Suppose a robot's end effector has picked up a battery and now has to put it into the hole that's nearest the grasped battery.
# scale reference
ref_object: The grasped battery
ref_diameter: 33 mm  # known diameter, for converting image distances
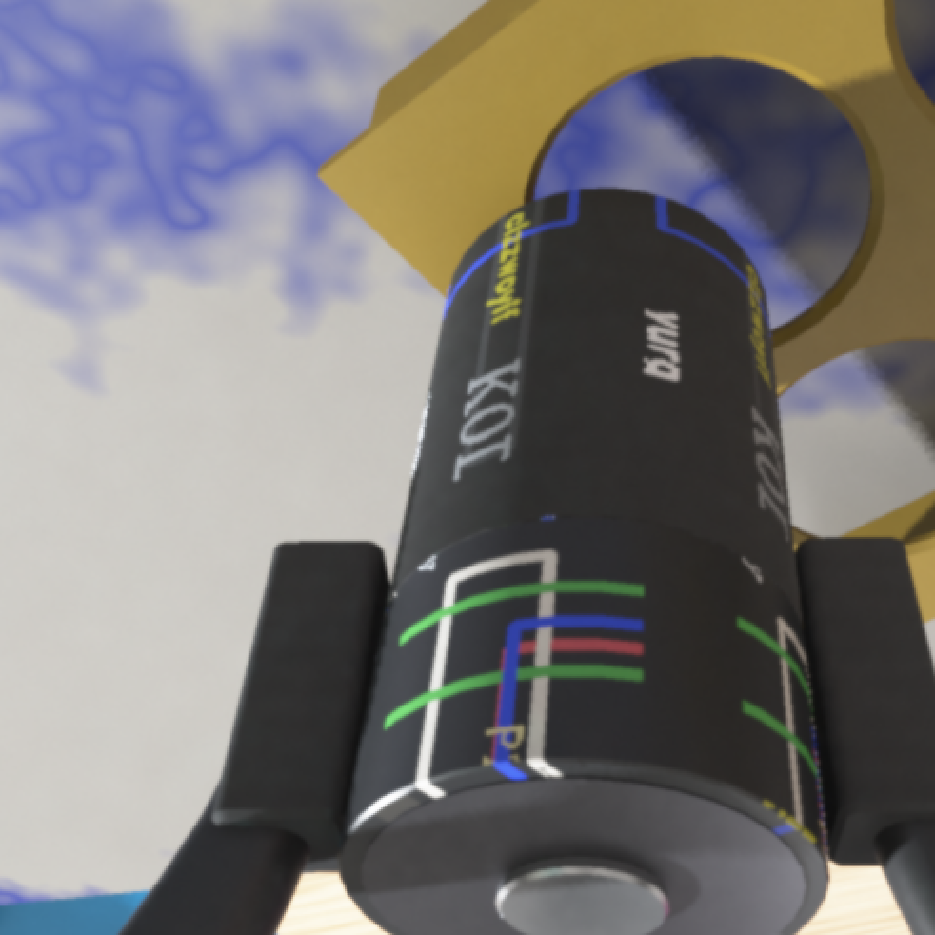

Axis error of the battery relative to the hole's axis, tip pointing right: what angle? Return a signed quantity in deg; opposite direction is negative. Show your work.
Tip at x=607, y=325
50 mm back along its center line: x=589, y=750
If it were straight, that would be at x=616, y=740
The difference has a component of 29.2 px left
At about 13.6 px/mm, that's 29.2 / 13.6 = 2.1 mm
Its tail end leans asin(2.1 / 50) = 2° that way, so its tip points right
Final answer: 2
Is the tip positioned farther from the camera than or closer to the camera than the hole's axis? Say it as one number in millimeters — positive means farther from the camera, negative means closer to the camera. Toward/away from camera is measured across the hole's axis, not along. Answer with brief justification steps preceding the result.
Tip at x=607, y=325, hole at x=702, y=224
Gap along the axis ≈ 4.1 mm
Pushed straight in, it lands at x=606, y=302
Its miss has a component of 69.5 px farther from the camera
Scale that way ≈ 8.22 px/mm
Offset = 69.5 / 8.22 = 8.5 mm
Final answer: 8.5
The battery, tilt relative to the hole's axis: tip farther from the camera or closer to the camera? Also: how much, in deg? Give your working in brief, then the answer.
Tip at x=607, y=325
50 mm back along its center line: x=589, y=750
If it were straight, that would be at x=616, y=740
The difference has a component of 8.7 px farther from the camera
At about 7.7 px/mm, that's 8.7 / 7.7 = 1.1 mm
Its tail end leans asin(1.1 / 50) = 1° that way, so its tip points closer to the camera
Final answer: closer, 1 degree
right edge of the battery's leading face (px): x=768, y=317
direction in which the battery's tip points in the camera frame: [0.02, -0.72, 0.69]
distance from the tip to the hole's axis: 13.4 mm
